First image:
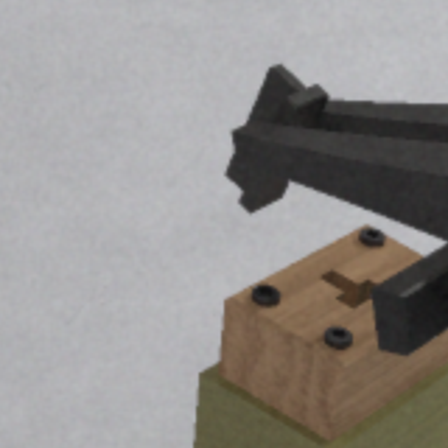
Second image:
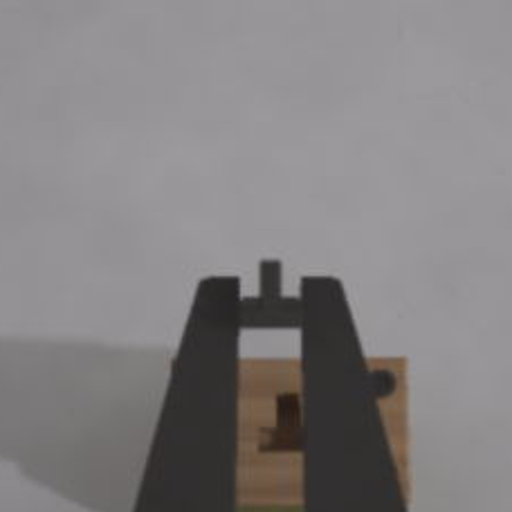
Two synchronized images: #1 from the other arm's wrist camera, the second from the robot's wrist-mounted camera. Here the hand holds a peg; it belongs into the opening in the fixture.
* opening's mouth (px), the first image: [347, 286]
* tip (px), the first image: [247, 190]
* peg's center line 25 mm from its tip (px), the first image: [288, 96]
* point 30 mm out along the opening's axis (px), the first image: [368, 153]
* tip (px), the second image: [270, 286]
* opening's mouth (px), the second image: [288, 422]
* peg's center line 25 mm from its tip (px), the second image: [270, 294]
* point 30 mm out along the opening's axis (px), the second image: [293, 406]
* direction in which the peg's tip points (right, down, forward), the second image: [0.00, -0.01, 1.00]
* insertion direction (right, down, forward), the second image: [-0.01, 0.29, 0.96]
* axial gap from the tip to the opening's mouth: 10.9 mm
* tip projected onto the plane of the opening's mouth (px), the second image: [269, 300]
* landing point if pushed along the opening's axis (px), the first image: [243, 237]
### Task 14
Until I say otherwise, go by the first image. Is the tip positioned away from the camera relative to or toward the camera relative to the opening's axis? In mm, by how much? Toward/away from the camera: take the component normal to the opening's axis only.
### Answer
away, 10.8 mm
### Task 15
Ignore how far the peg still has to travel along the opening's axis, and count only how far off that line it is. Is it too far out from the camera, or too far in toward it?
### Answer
Too far out from the camera, 10.8 mm.
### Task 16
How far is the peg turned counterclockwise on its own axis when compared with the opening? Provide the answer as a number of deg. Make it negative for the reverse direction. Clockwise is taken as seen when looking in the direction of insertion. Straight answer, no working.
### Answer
0.0
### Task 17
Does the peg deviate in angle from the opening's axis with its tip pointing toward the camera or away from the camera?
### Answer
away
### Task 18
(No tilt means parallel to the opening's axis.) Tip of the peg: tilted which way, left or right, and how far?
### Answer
13.8° to the left
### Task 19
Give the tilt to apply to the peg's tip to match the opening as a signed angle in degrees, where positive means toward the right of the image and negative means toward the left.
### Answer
+13.8°
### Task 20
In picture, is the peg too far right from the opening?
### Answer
No
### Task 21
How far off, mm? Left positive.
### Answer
21.8 mm
